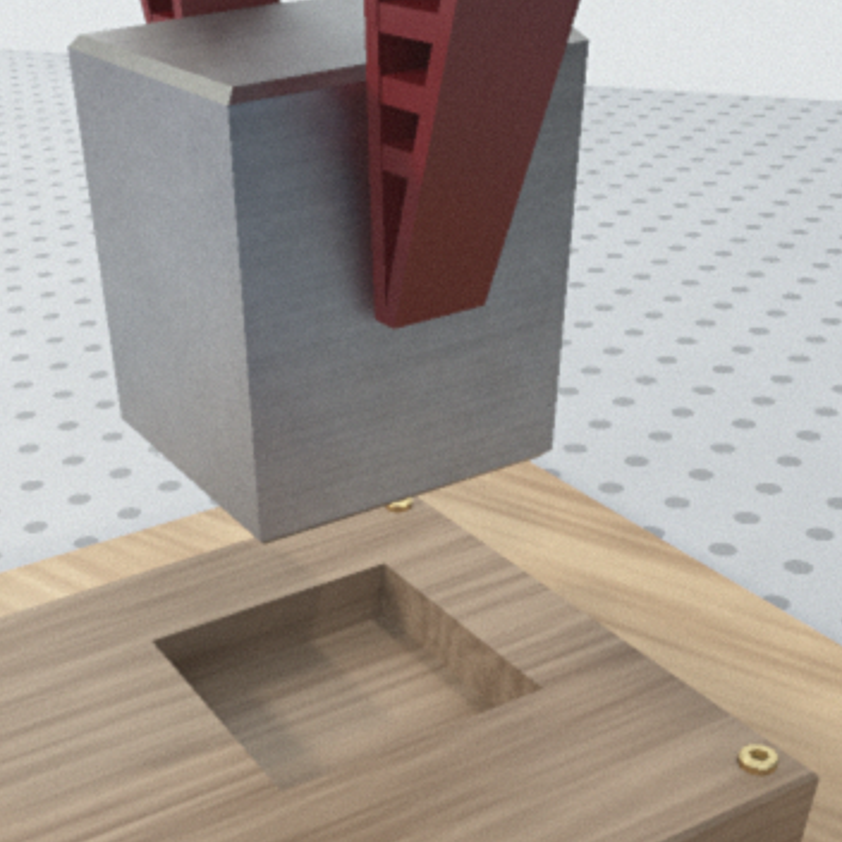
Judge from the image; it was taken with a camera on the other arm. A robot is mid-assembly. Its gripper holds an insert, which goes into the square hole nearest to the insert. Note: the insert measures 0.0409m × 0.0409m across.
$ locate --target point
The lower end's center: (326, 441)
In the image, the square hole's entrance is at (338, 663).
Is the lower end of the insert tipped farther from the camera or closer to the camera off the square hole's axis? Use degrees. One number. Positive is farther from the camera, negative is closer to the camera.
0
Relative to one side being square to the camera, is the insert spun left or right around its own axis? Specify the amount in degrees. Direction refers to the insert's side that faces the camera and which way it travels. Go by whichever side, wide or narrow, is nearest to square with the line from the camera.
29 degrees right
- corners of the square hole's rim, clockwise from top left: (151, 641), (384, 562), (543, 688), (281, 792)
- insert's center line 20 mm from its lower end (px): (321, 286)
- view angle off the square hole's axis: 55 degrees
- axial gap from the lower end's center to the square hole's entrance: 3.5 cm
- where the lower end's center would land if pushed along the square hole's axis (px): (334, 664)
